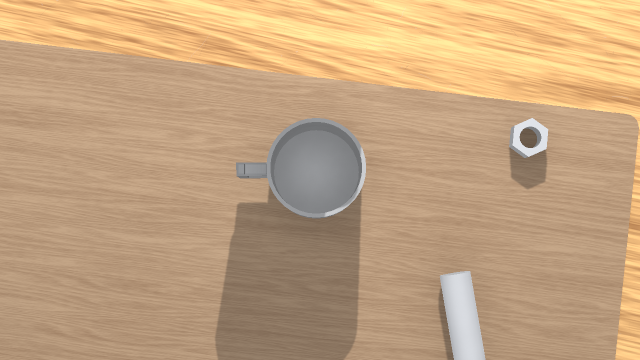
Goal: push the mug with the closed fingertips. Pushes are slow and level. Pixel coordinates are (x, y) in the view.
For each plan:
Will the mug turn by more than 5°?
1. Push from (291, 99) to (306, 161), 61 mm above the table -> No.
